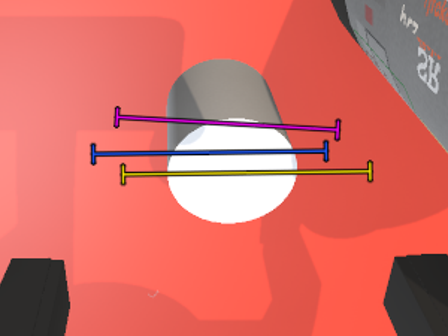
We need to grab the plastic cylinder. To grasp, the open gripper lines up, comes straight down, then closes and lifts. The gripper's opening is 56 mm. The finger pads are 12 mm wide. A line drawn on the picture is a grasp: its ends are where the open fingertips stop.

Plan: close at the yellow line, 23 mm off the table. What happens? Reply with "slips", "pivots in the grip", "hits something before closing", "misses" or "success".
success
